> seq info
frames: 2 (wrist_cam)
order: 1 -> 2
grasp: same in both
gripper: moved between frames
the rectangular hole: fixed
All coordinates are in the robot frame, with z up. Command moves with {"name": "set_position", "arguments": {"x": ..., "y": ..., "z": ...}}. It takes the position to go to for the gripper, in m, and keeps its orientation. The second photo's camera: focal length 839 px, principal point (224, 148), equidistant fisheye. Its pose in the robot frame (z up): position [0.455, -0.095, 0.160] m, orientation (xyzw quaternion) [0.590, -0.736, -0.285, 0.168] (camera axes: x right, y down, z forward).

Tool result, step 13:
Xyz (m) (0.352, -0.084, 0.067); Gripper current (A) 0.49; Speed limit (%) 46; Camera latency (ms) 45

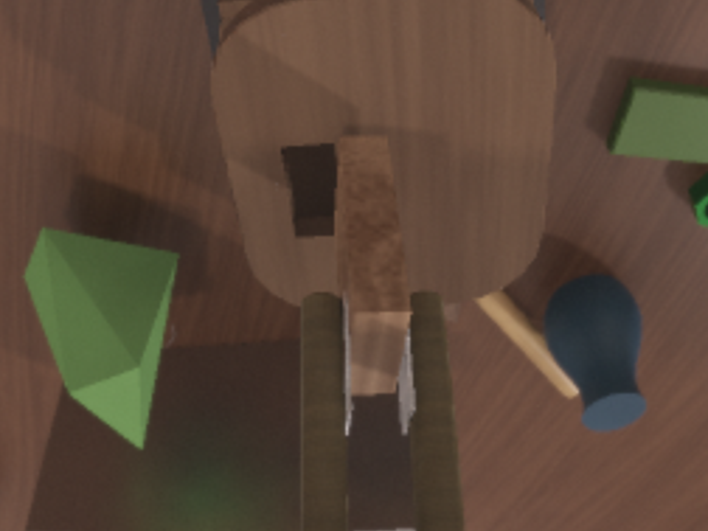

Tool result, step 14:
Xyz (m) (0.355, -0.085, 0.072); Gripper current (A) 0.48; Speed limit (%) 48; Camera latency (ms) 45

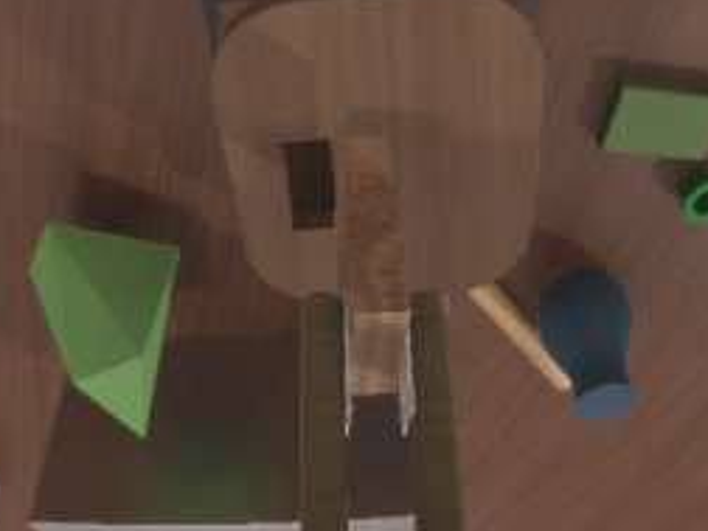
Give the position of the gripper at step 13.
(0.352, -0.084, 0.067)
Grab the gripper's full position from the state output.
(0.355, -0.085, 0.072)
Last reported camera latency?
45 ms
